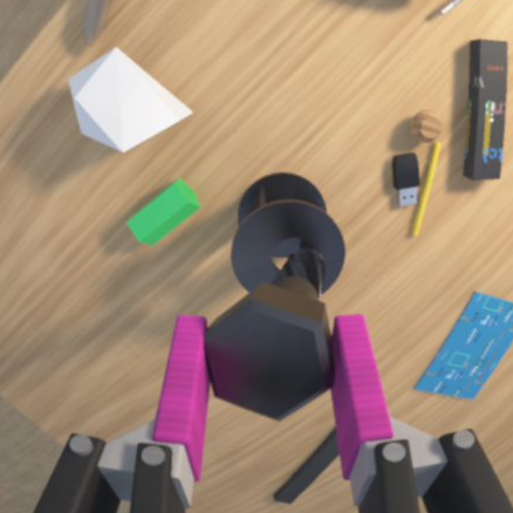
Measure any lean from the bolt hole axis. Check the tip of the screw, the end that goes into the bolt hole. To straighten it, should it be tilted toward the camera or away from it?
Toward the camera
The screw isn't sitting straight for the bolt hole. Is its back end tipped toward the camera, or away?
Toward
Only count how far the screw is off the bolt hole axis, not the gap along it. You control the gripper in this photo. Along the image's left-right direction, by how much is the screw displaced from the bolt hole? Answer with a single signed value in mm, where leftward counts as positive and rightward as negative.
-4.7 mm
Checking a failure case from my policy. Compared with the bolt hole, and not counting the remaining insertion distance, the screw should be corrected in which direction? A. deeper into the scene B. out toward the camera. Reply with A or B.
B
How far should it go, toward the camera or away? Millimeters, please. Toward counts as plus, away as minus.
+2.5 mm
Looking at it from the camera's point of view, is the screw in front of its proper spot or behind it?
behind
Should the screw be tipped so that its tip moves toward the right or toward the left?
Its tip should move toward the left.
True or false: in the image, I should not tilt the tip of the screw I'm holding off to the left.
False
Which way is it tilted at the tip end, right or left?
right
